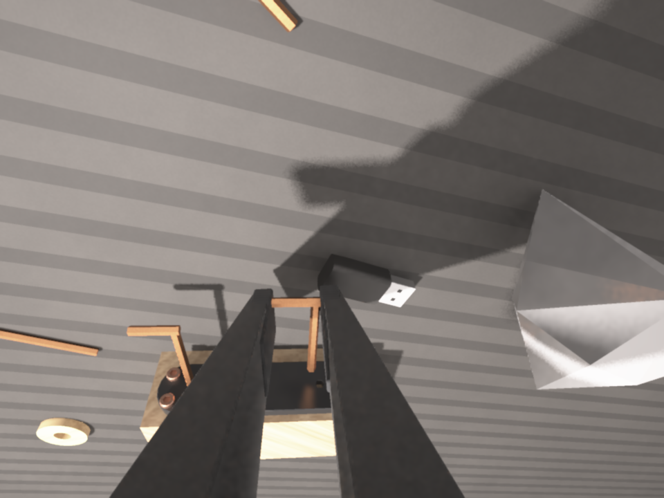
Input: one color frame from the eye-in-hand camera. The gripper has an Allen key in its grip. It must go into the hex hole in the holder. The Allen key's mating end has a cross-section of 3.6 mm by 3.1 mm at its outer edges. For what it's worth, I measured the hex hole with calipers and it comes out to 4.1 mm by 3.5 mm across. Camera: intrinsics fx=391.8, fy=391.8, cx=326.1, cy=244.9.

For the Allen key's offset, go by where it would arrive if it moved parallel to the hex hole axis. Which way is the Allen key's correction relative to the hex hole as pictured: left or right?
Right

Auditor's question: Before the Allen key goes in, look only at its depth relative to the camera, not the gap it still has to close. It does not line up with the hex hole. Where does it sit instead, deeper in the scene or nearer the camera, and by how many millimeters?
Deeper in the scene, 3 mm

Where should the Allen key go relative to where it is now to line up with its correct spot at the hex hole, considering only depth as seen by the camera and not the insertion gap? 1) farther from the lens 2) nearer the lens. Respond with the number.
2
